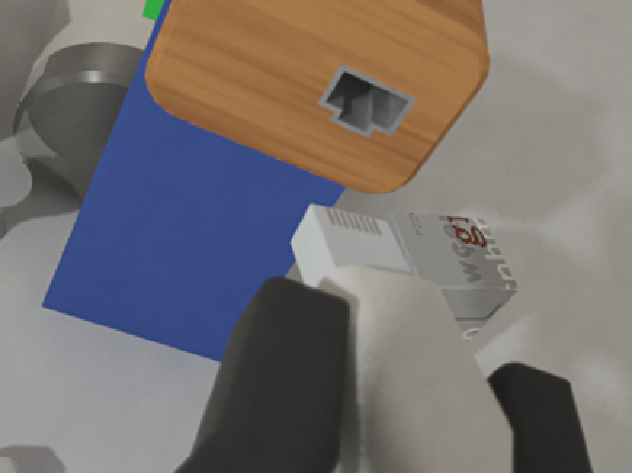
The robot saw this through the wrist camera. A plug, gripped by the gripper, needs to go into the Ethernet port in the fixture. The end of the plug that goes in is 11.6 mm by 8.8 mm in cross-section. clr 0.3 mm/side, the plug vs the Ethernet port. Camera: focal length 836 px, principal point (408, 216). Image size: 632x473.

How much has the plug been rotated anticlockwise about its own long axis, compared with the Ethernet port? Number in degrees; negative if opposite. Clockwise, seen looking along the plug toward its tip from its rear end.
0
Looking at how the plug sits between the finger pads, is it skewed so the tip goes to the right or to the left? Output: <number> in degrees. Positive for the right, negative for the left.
-14
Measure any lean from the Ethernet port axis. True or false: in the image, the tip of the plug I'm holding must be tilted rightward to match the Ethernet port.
True
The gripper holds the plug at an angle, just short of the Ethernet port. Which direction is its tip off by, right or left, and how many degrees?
Left, 18 degrees
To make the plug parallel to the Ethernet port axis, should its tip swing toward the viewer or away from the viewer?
Toward
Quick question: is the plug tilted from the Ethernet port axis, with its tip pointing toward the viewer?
No
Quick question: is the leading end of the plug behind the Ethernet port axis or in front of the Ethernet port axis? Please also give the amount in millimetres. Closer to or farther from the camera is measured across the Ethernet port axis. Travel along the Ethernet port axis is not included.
4 mm in front
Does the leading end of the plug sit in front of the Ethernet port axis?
Yes
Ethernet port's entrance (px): (367, 101)
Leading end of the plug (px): (338, 230)
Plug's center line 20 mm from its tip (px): (381, 335)
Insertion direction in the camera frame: [0.00, -0.69, 0.72]
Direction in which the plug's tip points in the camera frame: [-0.31, -0.61, 0.73]
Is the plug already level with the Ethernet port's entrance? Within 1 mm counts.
No
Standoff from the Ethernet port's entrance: 36 mm
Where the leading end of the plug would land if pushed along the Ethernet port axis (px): (351, 79)
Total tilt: 19 deg
